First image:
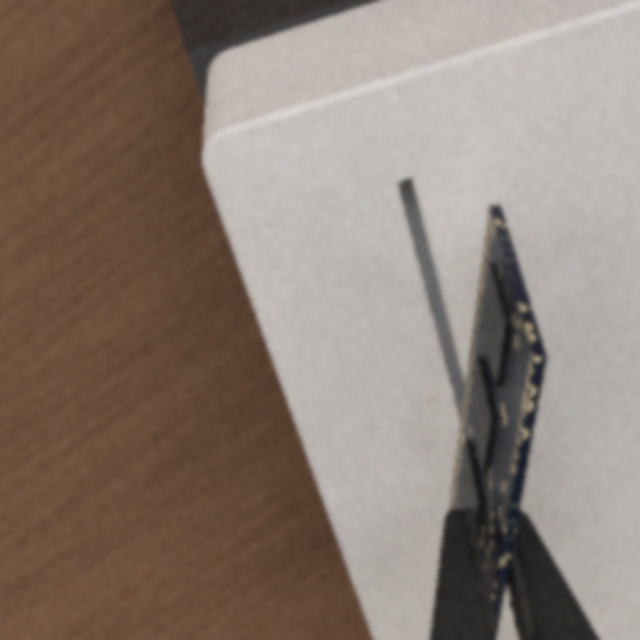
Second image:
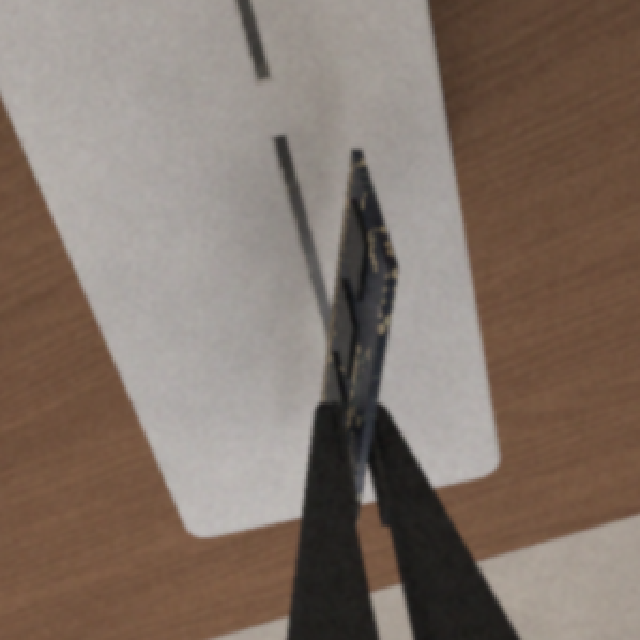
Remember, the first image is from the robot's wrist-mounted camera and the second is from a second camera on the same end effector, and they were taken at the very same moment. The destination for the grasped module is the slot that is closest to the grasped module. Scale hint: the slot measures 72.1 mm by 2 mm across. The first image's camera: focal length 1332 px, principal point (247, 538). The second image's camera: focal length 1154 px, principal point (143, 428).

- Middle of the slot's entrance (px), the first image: (459, 391)
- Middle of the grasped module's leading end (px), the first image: (465, 422)
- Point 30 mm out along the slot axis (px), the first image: (485, 514)
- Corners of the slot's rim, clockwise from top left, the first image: (399, 191), (413, 187), (508, 554), (496, 557)
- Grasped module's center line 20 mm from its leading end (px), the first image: (483, 510)
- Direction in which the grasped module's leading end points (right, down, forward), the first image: [-0.01, -0.67, 0.74]
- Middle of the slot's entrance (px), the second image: (326, 312)
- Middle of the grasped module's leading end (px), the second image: (332, 339)
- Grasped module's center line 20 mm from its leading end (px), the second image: (347, 410)
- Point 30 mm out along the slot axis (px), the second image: (349, 422)
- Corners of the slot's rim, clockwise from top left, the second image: (274, 144), (287, 141), (367, 448), (357, 451)
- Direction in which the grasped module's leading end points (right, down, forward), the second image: [0.01, -0.63, 0.77]
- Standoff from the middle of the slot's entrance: 8 mm
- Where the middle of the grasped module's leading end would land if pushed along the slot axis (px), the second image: (326, 312)
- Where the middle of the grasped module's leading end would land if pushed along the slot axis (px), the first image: (458, 392)
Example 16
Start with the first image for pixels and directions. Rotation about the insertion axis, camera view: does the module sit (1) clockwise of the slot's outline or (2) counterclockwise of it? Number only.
1
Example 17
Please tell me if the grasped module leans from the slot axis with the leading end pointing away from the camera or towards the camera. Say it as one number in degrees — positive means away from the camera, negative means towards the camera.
-2
